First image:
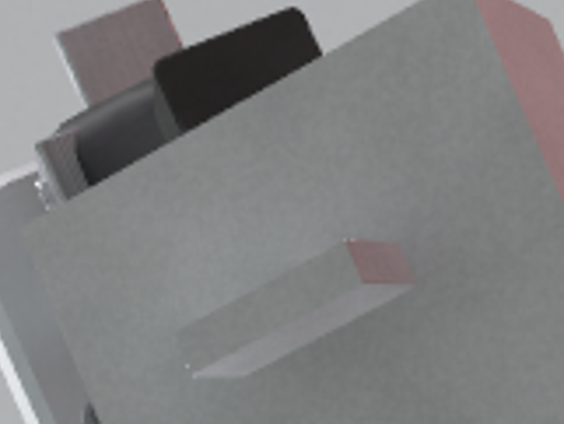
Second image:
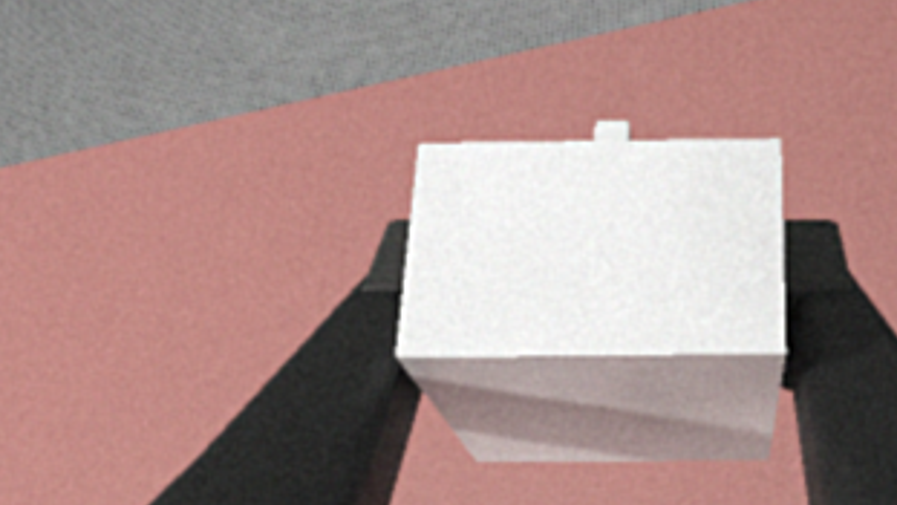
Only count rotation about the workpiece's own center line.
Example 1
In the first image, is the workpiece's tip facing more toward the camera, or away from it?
toward
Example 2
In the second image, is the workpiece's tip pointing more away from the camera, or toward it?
away
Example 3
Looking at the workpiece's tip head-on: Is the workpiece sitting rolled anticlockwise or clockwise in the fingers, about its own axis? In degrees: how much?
2° clockwise
